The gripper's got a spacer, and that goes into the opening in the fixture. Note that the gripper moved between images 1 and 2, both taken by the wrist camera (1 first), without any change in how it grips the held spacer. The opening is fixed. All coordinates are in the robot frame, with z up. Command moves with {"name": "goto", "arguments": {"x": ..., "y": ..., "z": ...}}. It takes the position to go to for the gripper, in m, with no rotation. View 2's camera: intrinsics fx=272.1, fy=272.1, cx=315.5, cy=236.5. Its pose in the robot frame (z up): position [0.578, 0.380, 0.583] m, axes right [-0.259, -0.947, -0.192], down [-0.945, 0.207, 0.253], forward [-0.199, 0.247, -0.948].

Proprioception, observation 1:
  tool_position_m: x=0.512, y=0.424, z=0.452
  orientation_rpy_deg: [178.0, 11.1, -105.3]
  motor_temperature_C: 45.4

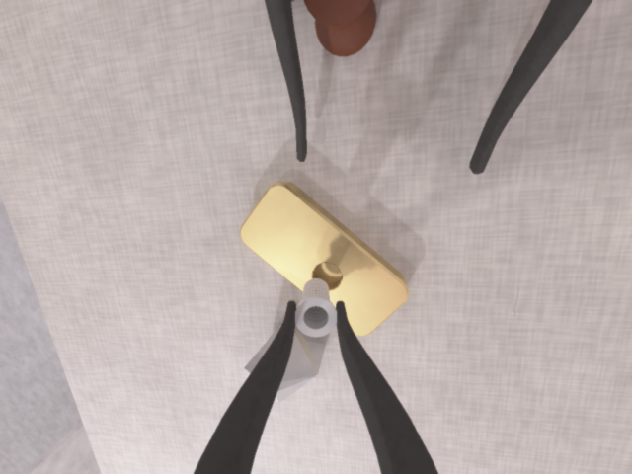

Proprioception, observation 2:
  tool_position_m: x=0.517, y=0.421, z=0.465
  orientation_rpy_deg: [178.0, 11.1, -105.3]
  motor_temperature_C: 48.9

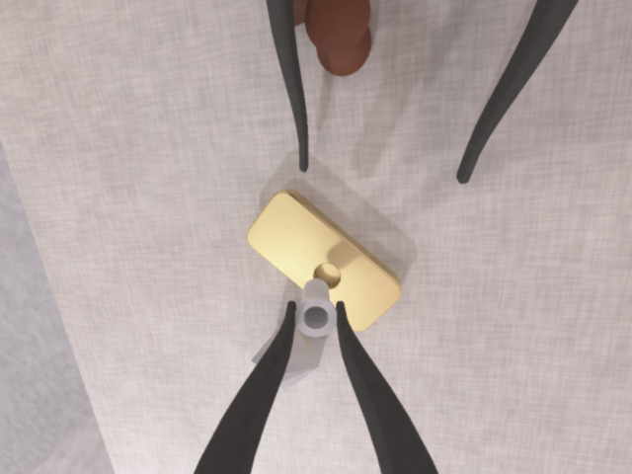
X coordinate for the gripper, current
0.517

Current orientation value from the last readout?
[178.0, 11.1, -105.3]

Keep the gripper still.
{"name": "goto", "arguments": {"x": 0.517, "y": 0.421, "z": 0.465}}

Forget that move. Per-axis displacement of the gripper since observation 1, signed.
x=0.005, y=-0.003, z=0.013
